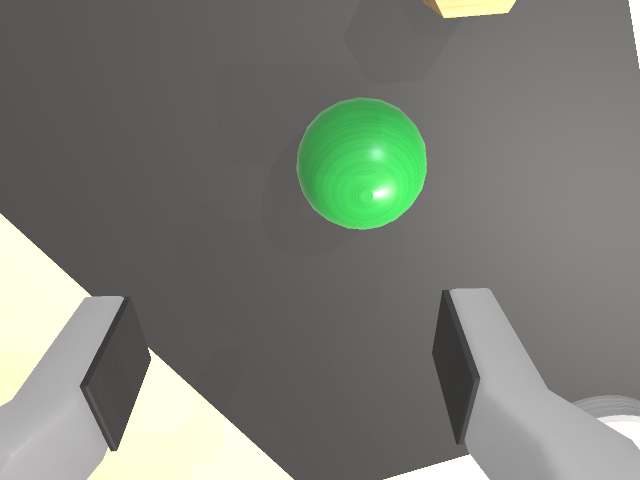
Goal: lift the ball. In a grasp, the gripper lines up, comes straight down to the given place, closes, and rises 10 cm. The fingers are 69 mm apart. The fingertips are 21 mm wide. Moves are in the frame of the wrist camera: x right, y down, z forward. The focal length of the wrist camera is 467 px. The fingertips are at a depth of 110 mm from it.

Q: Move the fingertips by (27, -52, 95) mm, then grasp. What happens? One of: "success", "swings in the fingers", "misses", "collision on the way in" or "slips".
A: success

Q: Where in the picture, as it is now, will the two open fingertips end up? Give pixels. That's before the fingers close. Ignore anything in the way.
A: (287, 169) and (444, 165)
